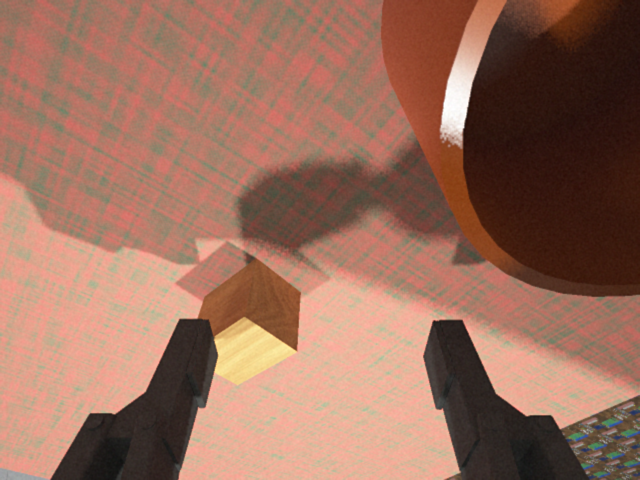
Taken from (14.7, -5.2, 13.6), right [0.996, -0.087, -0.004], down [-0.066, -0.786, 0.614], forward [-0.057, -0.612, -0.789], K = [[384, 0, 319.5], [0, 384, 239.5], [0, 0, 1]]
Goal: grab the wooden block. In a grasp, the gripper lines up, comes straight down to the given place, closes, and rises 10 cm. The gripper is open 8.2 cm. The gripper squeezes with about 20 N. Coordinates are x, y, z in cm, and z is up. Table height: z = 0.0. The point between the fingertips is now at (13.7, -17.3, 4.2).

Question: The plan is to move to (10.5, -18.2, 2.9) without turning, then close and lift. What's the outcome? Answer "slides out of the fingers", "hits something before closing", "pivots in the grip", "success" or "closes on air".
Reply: success
